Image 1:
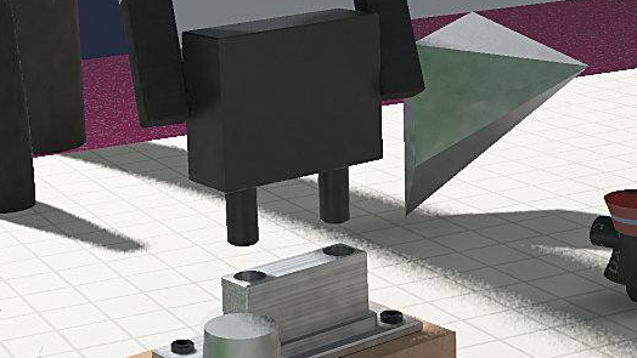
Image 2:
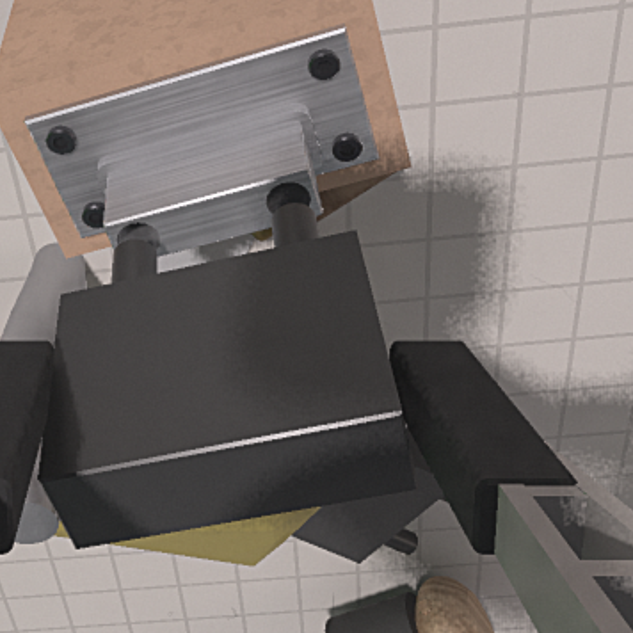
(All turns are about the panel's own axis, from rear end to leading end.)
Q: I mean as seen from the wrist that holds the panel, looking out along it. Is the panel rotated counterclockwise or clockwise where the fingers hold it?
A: Counterclockwise

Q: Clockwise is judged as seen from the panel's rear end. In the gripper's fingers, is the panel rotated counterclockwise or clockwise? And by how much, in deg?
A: Counterclockwise, 16 degrees
